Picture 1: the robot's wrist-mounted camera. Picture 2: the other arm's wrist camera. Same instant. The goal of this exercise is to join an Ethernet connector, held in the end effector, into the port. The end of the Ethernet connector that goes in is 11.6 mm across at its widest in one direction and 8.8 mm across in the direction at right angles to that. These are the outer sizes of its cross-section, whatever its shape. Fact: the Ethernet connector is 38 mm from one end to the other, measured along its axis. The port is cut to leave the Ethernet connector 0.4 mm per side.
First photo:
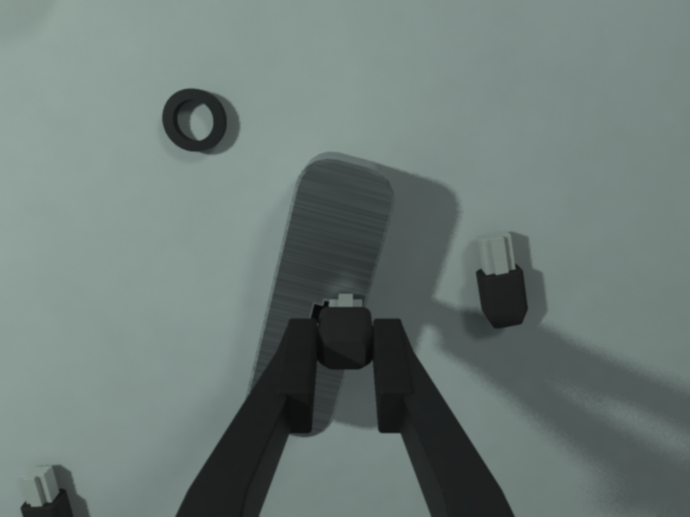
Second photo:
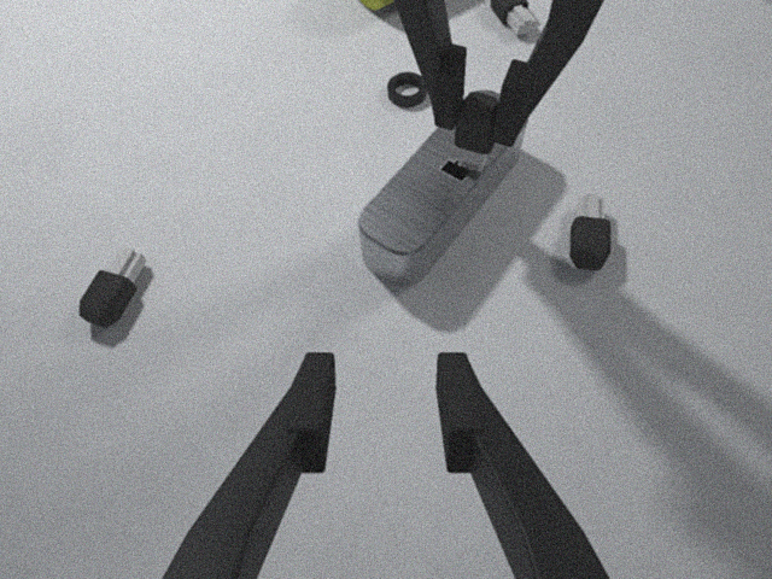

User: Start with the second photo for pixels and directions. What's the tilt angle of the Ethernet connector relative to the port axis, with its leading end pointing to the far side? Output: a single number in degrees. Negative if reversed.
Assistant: 0
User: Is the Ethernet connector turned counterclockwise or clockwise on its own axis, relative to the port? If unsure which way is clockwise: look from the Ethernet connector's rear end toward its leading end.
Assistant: counterclockwise
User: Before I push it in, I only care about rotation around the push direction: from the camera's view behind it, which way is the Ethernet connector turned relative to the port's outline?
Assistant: Counterclockwise
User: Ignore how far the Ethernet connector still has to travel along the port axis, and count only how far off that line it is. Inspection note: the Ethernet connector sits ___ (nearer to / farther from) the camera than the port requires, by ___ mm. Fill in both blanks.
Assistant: Farther from, 2.9 mm
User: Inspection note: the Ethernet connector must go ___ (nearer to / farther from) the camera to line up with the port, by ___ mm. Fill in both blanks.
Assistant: Nearer to, 2.9 mm
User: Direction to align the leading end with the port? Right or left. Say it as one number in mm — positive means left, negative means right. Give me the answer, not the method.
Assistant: +7.3
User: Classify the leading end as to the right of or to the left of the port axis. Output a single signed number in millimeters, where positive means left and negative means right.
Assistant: -7.3
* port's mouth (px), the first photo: (328, 316)
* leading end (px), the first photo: (345, 307)
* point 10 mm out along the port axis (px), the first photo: (327, 327)
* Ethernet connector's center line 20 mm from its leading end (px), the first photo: (345, 330)
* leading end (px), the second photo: (471, 164)
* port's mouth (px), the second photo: (455, 170)
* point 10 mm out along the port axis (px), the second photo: (456, 156)
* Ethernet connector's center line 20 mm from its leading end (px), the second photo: (476, 133)
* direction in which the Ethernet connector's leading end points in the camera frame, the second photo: [0.04, 0.47, 0.88]
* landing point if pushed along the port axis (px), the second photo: (471, 167)
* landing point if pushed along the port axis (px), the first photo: (345, 305)
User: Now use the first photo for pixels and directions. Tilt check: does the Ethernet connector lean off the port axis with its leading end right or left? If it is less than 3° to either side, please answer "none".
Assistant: none
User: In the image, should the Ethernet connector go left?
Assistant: Yes
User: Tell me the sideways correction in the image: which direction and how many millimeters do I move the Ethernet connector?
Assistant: Left, 6.2 mm
